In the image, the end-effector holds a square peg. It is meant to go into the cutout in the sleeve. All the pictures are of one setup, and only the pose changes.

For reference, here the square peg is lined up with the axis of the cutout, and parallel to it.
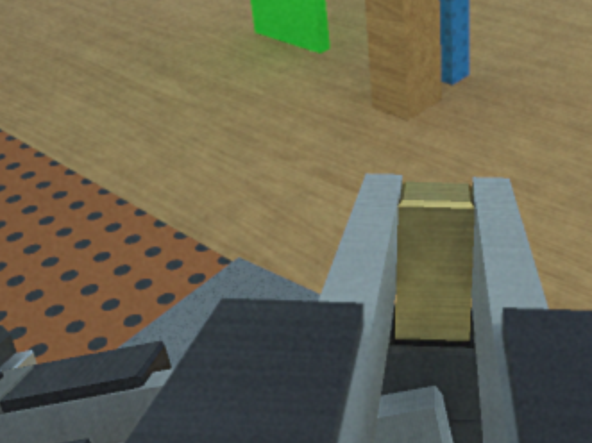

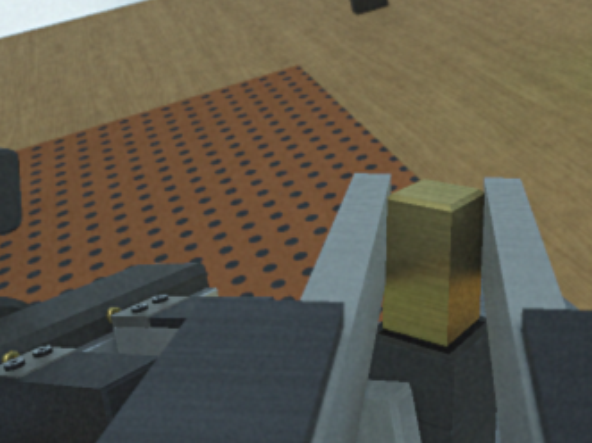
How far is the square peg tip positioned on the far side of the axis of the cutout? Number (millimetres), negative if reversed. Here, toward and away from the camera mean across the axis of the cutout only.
-0.3
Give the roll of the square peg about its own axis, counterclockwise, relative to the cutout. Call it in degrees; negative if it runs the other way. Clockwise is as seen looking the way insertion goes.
0
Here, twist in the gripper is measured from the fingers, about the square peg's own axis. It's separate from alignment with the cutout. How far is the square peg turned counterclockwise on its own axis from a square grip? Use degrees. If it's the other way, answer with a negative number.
-28
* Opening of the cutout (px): (432, 327)
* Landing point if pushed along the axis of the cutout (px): (431, 328)
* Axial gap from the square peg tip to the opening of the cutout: 0.4 mm

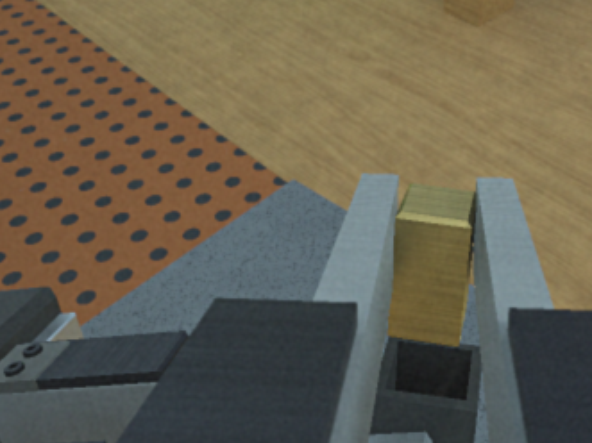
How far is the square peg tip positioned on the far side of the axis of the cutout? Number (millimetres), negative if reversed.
3.4
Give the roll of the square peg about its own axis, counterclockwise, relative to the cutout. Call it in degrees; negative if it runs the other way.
-2
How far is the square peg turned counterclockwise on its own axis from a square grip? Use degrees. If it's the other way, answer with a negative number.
-8
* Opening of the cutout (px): (430, 369)
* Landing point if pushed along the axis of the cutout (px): (425, 358)
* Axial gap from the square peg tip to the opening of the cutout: 9.2 mm

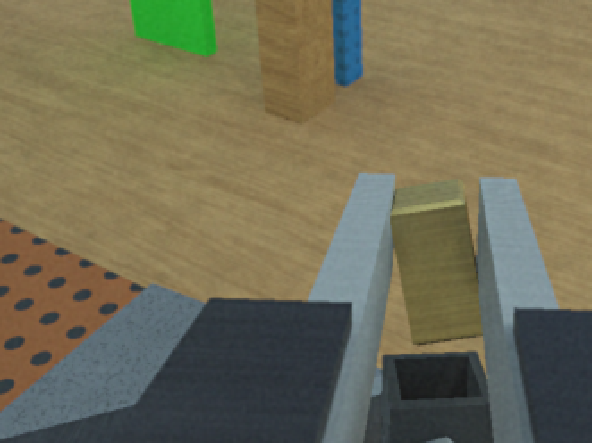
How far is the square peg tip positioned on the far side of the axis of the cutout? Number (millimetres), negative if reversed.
-0.4
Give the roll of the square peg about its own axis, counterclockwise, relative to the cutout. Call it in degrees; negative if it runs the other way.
-9
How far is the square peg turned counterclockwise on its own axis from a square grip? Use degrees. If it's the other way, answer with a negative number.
0
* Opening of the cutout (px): (436, 376)
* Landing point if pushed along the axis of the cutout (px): (447, 378)
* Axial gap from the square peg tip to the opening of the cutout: 12.5 mm

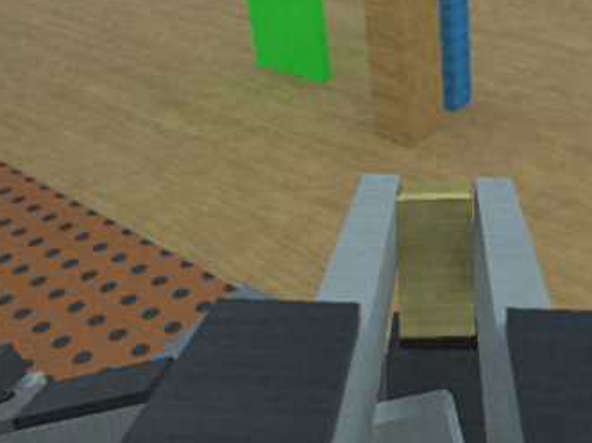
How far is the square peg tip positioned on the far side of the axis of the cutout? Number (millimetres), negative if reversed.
-2.9
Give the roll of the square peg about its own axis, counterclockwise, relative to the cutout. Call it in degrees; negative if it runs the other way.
0
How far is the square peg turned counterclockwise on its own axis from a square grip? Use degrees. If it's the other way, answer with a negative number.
0
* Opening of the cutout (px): (441, 331)
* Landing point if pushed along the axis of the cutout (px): (438, 337)
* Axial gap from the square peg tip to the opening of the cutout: 2.4 mm

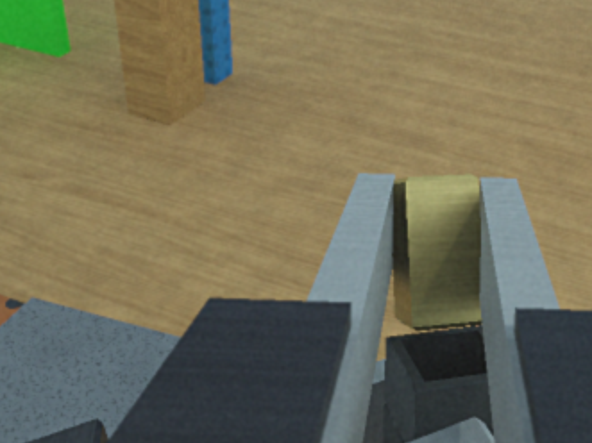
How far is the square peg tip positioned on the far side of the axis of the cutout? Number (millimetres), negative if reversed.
4.6
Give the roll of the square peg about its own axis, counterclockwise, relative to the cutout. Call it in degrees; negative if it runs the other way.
-2
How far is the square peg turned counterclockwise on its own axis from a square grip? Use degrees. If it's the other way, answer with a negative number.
16
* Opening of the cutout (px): (452, 354)
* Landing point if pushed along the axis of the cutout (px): (438, 342)
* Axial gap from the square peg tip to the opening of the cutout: 4.3 mm

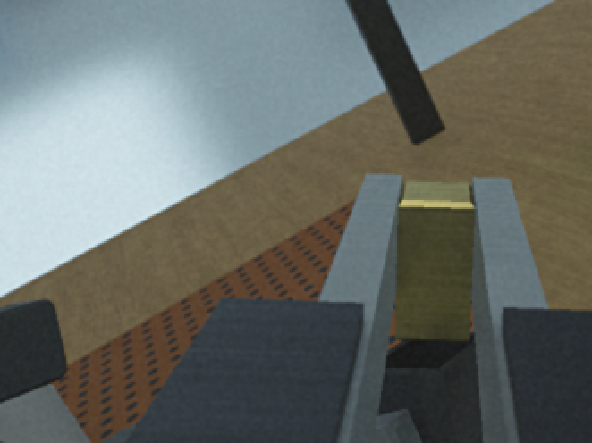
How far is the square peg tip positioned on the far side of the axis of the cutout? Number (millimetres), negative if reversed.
2.9
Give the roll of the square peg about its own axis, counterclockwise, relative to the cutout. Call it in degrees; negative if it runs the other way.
31
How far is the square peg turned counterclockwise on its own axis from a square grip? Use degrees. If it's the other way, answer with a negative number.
0
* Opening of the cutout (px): (426, 351)
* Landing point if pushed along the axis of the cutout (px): (436, 344)
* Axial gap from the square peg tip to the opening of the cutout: 3.9 mm

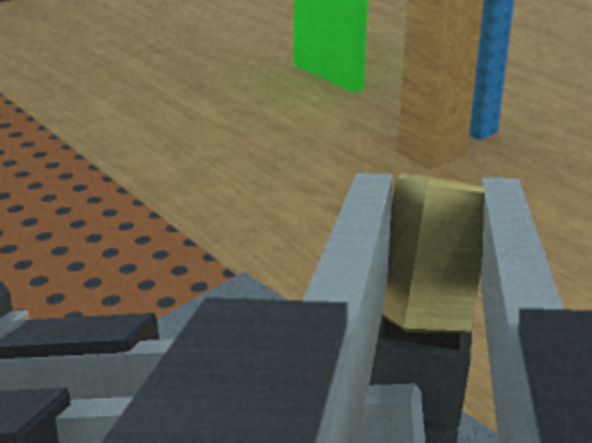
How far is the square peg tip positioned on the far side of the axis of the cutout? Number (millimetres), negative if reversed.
-4.5
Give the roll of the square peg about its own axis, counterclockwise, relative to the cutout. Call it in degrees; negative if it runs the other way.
29
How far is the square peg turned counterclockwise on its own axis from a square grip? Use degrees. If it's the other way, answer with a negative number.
27
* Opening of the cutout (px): (420, 327)
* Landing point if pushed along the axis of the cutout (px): (419, 335)
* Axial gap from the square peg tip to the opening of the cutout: 2.6 mm
